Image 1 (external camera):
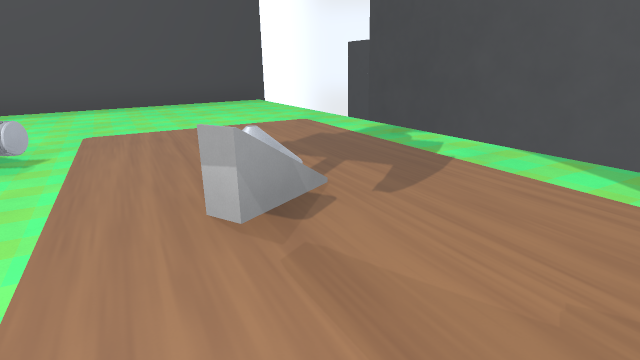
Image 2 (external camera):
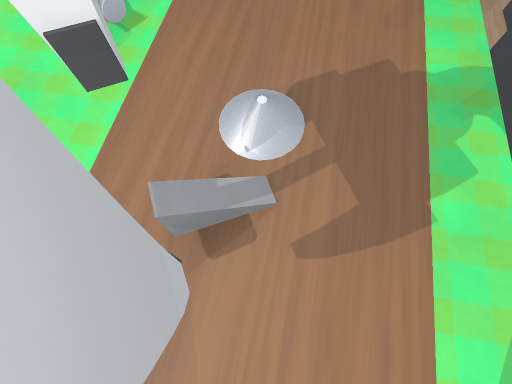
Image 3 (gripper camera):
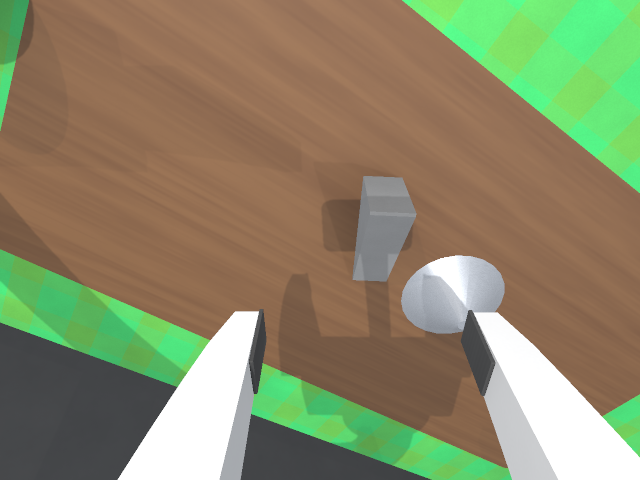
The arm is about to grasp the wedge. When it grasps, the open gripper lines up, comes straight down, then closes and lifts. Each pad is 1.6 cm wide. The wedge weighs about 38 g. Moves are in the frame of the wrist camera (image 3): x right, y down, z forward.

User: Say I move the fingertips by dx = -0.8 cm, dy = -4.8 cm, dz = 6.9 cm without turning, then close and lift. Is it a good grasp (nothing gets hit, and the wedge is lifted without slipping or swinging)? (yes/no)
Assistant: no
